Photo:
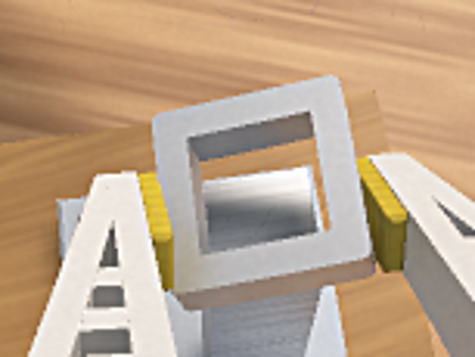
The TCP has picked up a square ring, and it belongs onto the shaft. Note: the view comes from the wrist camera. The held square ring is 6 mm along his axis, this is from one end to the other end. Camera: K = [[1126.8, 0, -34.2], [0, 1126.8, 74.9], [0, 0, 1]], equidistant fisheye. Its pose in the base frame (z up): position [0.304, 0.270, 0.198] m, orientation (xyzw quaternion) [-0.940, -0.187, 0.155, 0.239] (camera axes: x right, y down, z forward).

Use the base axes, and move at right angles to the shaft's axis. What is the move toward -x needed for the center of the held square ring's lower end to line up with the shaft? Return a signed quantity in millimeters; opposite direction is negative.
0.7

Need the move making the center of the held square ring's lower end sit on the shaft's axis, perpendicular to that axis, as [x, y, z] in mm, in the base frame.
[-0.7, 0.2, 0.0]

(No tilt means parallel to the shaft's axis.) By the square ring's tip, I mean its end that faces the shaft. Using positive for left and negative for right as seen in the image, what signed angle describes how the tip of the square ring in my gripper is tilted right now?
-11.7°

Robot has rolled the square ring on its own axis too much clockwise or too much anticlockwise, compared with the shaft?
clockwise

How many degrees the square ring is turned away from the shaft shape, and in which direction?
1.6° clockwise

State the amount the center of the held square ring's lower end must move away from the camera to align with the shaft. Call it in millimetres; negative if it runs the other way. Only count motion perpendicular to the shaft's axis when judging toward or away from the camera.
0.4

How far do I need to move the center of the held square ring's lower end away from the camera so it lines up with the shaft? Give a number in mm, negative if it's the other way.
0.4

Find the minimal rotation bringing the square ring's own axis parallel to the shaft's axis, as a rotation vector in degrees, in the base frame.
[-5, 11, 0]

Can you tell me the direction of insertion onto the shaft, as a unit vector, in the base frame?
[0.00, 0.00, -1.00]

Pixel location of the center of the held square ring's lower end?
(267, 205)

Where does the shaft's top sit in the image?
(259, 227)

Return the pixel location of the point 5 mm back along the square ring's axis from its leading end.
(258, 186)

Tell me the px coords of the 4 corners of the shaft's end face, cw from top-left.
(195, 184), (305, 168), (326, 272), (210, 289)

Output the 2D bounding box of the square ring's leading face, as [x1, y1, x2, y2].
[165, 100, 377, 314]

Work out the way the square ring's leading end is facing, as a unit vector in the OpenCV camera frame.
[0.40, 0.47, 0.79]

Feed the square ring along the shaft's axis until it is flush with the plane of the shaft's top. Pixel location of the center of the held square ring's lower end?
(265, 231)

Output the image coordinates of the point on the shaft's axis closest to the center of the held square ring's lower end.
(261, 201)
